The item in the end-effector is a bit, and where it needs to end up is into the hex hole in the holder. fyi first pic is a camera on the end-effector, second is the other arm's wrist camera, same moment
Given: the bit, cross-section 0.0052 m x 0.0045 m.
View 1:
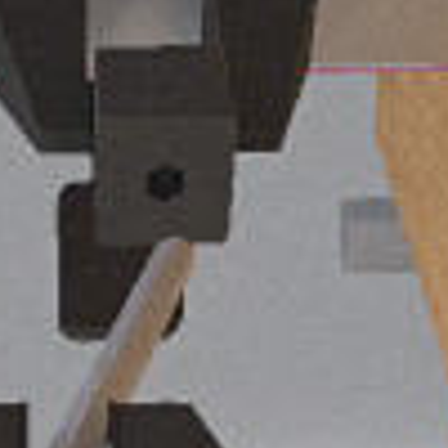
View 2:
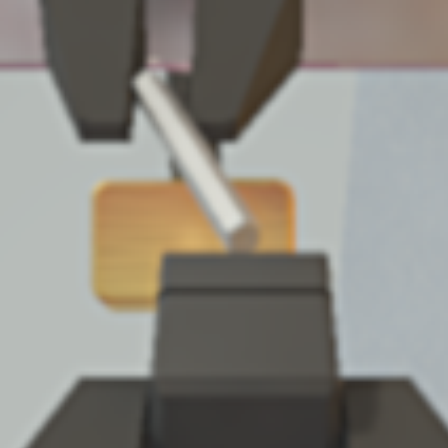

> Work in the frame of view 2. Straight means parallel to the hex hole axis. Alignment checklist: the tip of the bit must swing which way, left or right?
left

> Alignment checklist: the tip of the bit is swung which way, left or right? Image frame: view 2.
right

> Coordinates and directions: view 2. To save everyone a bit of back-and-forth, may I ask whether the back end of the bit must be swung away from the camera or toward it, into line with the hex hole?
Toward

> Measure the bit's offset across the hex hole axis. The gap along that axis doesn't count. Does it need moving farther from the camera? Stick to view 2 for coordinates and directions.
No.
